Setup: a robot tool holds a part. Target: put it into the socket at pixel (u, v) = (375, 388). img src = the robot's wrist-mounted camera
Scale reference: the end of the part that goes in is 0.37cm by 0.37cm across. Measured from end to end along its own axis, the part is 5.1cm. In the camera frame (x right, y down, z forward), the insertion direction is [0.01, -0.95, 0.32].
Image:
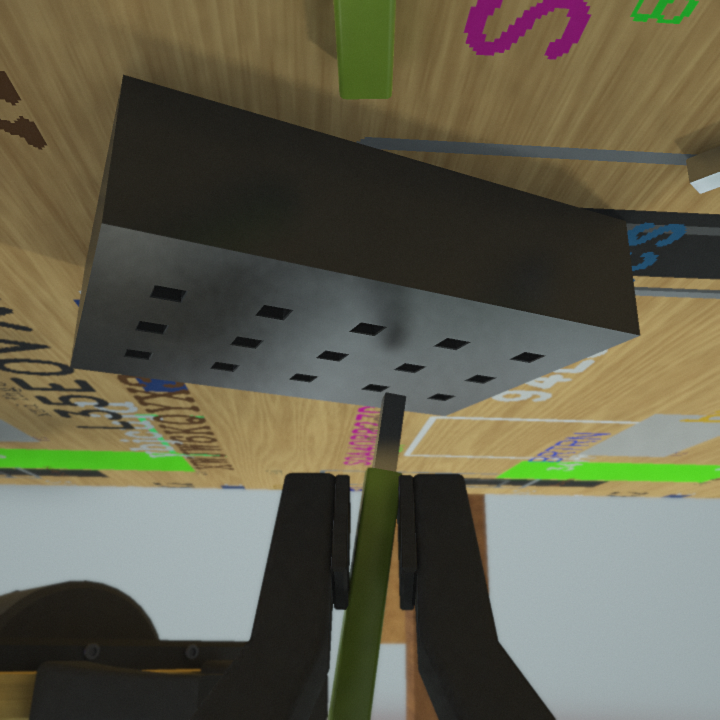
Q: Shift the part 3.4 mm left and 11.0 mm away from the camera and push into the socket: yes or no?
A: No. Tilt the part's rear end 8° right and 4° away from the camera, pivoting on its leading end. Roll it 18° clockwise, as seen from its rear end. Then make that move, and slide it straight in.
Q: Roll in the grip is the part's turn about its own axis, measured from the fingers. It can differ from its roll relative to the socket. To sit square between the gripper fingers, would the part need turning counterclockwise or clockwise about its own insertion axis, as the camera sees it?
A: Counterclockwise
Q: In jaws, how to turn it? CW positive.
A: -8°
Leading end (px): (394, 397)
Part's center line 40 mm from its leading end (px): (359, 645)
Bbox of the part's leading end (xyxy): [382, 391, 406, 402]
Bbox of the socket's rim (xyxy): [361, 384, 389, 391]
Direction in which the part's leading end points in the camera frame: [0.15, -0.92, 0.37]
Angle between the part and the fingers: 27°
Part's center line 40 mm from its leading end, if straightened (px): (395, 648)
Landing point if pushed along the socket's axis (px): (393, 370)
